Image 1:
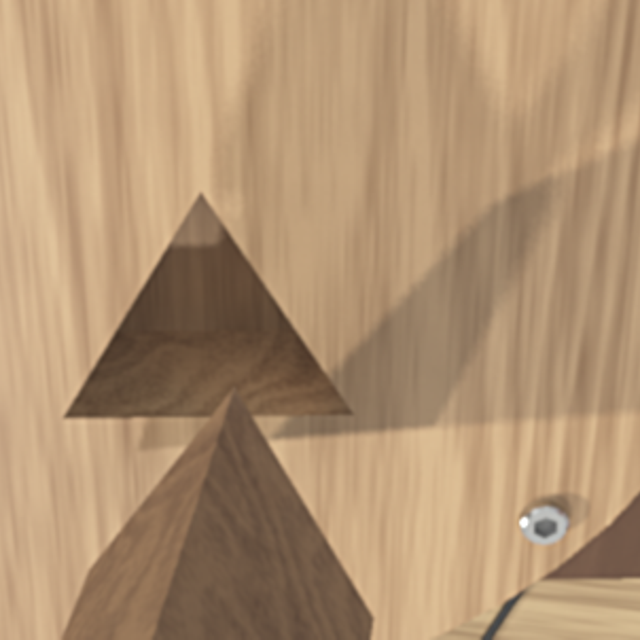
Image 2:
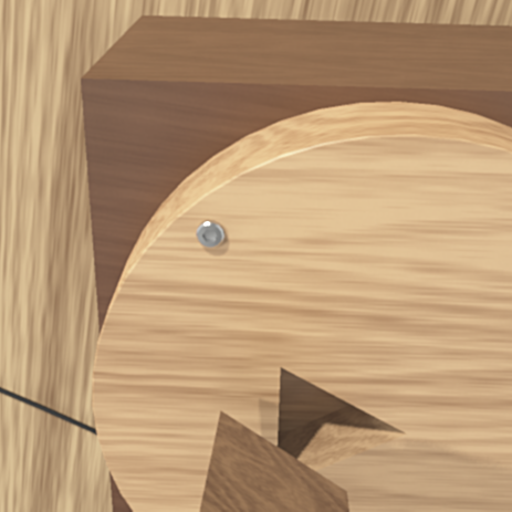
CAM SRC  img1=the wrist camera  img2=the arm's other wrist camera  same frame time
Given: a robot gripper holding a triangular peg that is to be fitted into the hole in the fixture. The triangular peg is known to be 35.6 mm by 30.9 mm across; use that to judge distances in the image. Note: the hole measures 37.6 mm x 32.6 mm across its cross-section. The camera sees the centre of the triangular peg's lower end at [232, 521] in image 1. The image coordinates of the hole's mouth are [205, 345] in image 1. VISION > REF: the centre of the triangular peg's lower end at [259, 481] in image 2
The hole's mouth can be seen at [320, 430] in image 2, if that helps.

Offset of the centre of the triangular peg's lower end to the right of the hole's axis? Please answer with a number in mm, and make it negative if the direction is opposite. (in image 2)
-15.1
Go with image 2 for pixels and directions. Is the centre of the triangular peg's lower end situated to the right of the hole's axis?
no
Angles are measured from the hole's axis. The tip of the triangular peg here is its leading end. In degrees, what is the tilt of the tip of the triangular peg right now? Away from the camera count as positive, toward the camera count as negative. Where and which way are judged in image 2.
+12°
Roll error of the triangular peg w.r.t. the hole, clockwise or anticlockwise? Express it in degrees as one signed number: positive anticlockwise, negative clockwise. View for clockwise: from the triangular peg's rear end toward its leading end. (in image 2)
-2
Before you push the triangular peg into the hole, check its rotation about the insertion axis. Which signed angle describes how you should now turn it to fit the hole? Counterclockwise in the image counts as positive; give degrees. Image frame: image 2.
+2°
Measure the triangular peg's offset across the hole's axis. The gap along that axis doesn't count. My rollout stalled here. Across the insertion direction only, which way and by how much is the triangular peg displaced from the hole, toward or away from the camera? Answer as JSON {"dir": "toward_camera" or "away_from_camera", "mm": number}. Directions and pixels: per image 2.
{"dir": "away_from_camera", "mm": 2.2}
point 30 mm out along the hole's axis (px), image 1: [203, 496]
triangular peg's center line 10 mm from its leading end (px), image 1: [215, 578]
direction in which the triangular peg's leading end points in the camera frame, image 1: [0.23, -0.43, 0.87]
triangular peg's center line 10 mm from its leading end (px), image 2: [257, 504]
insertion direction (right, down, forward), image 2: [0.02, -0.43, 0.90]
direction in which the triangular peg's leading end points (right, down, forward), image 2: [0.04, -0.24, 0.97]
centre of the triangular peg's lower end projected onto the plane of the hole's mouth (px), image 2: [261, 438]
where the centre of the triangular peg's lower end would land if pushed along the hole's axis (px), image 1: [231, 442]
